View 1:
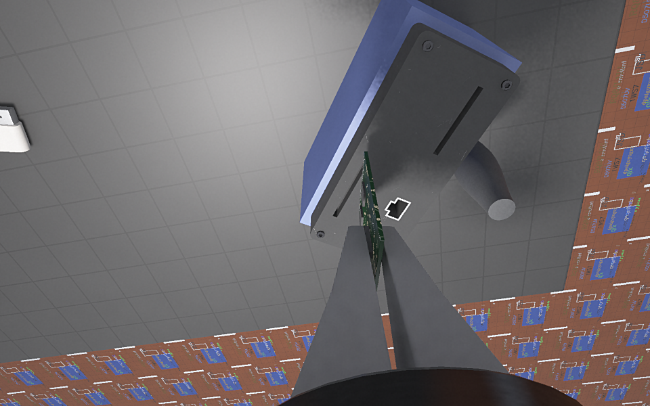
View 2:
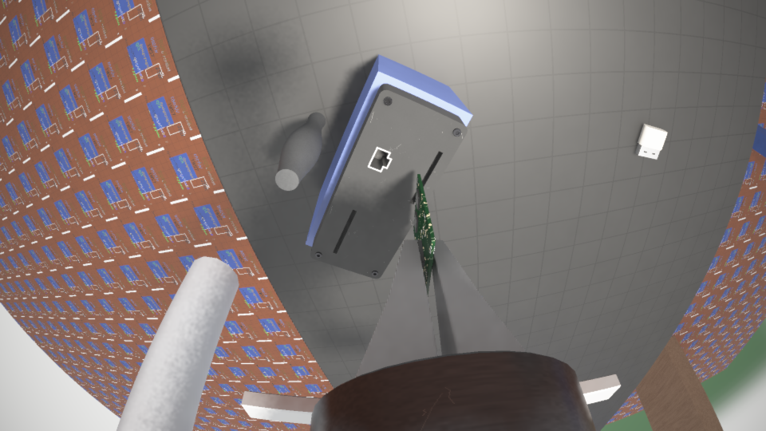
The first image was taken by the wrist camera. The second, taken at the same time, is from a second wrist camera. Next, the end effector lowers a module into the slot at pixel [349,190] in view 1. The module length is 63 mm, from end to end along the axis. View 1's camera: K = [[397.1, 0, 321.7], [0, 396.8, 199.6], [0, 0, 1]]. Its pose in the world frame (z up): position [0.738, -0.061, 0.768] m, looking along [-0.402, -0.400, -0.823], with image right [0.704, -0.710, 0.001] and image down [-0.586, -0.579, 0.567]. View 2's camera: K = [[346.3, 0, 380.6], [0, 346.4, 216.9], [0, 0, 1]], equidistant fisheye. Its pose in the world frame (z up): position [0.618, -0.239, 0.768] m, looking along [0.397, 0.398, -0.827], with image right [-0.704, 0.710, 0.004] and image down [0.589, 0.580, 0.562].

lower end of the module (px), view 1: [362, 182]
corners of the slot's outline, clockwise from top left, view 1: [363, 161], [368, 163], [337, 217], [332, 215]
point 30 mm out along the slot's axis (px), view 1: [353, 225]
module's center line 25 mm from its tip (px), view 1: [367, 214]
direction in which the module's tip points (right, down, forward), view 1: [0.00, -0.60, 0.80]
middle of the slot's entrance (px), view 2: [425, 178]
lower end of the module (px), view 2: [416, 202]
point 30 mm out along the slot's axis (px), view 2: [432, 206]
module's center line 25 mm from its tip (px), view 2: [420, 226]
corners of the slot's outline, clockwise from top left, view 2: [438, 151], [443, 152], [413, 204], [409, 202]
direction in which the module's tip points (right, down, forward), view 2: [0.00, -0.53, 0.85]
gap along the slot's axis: 9.1 mm
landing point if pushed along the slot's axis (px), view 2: [415, 194]
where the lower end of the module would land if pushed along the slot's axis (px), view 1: [361, 173]

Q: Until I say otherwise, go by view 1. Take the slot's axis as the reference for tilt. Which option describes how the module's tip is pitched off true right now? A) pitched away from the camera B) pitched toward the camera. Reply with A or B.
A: B

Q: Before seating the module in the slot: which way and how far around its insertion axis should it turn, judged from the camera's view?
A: clockwise 23°

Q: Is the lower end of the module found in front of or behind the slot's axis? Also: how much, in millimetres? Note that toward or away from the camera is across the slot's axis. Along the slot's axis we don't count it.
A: 9.7 mm in front
